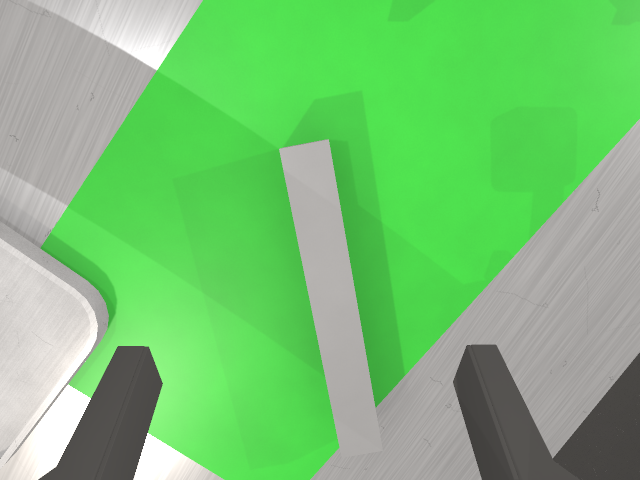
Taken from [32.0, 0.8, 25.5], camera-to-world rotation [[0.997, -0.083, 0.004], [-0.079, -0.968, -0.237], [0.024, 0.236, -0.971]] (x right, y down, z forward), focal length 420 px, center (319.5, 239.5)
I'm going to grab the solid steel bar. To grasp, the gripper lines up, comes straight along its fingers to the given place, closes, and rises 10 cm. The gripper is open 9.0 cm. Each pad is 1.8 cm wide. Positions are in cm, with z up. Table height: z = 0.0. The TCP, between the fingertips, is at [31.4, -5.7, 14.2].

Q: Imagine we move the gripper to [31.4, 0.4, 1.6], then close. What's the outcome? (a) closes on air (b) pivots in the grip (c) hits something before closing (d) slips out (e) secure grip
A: b

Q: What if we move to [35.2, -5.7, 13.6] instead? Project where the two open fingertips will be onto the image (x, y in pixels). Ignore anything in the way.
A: [285, 345] and [573, 344]

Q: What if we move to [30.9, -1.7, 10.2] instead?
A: [162, 212] and [408, 213]
